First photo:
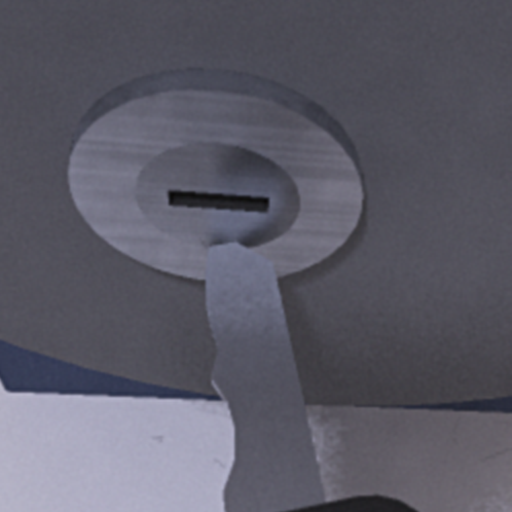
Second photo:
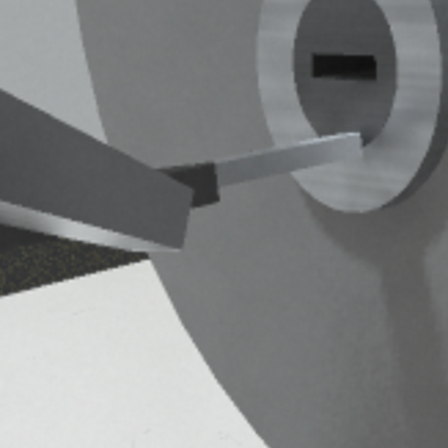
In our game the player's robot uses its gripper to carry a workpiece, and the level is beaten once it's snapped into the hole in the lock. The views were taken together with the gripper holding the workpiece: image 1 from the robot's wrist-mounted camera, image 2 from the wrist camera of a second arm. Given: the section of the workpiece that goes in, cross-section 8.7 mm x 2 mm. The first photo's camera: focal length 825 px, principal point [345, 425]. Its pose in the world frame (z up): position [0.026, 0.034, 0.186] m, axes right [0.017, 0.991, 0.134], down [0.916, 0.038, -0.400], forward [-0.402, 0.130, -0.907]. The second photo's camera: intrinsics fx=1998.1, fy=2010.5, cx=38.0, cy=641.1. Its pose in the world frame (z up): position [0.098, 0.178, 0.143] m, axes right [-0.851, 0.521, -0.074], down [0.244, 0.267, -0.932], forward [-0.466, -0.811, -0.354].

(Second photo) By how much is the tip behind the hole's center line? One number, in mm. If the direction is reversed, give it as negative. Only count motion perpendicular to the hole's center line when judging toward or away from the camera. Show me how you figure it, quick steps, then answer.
The second photo: tip at [344, 144], hole at [343, 67]
The first photo: tip at [223, 250], hole at [218, 201]
Let g be the gap along the axis, d the offset away from the second photo's camera, and s the offset downward in the second photo
s ≈ 6.8 mm
In the second photo it looks 0.6 mm out along the axis: 0.77 g + 0.63 d - 0.01 s = 0.6
In the first photo it looks 0.7 mm across the axis (right is positive): -0.98 d + 0.18 s = 0.7
Solving: g = 0.4 mm, d = 0.5 mm
=> 0.5
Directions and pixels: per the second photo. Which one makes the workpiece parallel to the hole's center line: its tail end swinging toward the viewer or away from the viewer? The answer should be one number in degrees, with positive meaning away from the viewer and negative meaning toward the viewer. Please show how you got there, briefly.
If it were straight, the workpiece would be seen about 51° from end-on
It's seen about 39° from end-on
Its tail end leans 51 - 39 = 12° toward the viewer, so its tip points away from the viewer
=> 12
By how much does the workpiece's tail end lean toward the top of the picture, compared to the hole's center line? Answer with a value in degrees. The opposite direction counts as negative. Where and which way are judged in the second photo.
-1
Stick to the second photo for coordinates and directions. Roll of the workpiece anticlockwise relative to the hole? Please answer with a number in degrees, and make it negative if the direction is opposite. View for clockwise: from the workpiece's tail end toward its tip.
8
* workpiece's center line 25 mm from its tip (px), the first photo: [271, 488]
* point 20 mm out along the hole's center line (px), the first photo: [207, 401]
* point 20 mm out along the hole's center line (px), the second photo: [163, 93]
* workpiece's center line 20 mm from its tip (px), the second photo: [196, 176]
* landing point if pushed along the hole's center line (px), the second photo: [348, 144]
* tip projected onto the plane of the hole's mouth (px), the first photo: [223, 246]
